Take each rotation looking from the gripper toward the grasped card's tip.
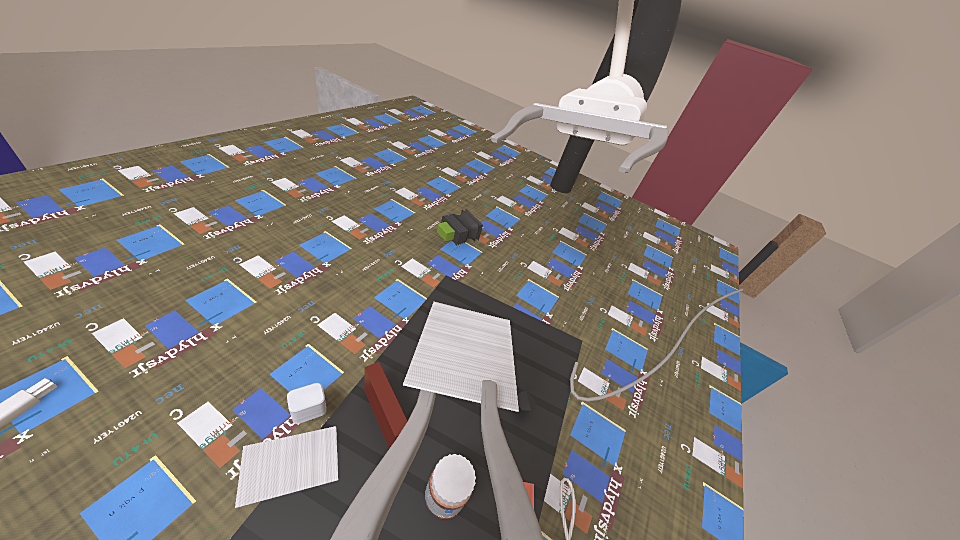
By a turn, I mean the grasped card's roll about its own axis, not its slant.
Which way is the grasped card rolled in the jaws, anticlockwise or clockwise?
Clockwise

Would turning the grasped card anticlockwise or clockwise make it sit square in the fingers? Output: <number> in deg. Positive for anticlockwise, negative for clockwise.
13
